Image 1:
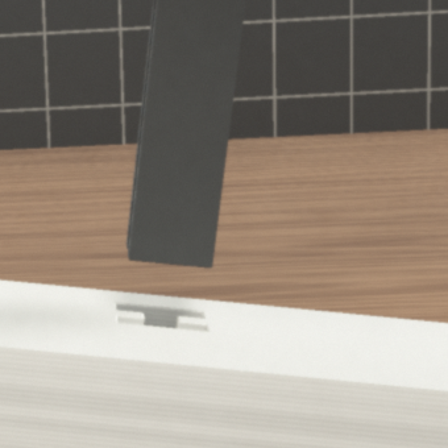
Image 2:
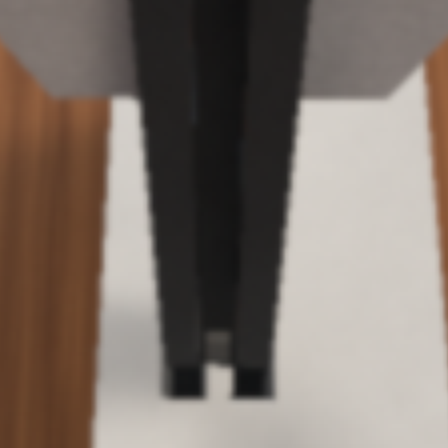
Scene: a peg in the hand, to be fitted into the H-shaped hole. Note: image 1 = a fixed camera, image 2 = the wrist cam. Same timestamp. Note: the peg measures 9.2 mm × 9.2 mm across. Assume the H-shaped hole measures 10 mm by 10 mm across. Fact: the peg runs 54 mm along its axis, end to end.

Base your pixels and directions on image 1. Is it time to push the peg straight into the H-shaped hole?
Yes. It's lined up and straight, so slide it straight in.
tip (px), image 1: [168, 256]
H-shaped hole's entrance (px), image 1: [160, 316]
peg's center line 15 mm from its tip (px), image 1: [183, 123]
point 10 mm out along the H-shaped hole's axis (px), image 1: [171, 230]
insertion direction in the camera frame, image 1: [-0.08, 0.96, 0.25]
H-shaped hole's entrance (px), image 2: [218, 346]
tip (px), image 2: [217, 316]
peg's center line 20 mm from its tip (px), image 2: [218, 211]
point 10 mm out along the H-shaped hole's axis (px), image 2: [218, 302]
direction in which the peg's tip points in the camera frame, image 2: [0.03, 0.50, 0.86]
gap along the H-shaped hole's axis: 7 mm
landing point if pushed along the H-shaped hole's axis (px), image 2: [217, 346]
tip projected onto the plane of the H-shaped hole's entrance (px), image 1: [161, 316]
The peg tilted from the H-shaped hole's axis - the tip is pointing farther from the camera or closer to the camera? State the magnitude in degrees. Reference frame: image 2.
0.0°
